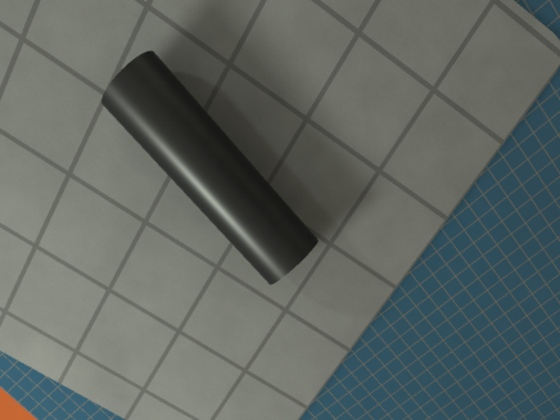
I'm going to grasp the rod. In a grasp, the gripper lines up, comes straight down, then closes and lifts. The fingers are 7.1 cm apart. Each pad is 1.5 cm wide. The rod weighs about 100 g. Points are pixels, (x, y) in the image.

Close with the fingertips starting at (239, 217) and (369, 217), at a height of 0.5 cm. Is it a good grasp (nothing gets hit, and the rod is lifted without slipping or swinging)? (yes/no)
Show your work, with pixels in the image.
Way in: a finger hits the rod at (230, 208).
Answer: no
